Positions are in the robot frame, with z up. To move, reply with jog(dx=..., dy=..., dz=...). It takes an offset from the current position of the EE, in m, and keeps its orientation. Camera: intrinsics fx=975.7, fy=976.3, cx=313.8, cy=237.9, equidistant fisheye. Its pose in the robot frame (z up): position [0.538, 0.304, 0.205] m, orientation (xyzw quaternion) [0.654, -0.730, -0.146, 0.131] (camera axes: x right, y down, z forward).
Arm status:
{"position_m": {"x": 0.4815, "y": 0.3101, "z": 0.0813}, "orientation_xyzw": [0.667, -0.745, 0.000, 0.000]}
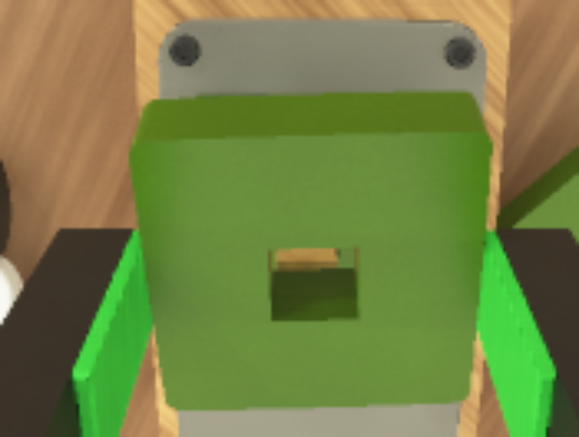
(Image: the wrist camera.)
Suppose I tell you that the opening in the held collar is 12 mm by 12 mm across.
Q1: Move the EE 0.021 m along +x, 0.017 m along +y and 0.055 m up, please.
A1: jog(dx=0.0210, dy=0.0170, dz=0.0550)

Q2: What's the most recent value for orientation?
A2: [0.667, -0.745, 0.000, 0.000]

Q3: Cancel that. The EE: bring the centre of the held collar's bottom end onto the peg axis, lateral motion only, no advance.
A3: jog(dx=-0.0146, dy=0.0028, dz=0.0000)
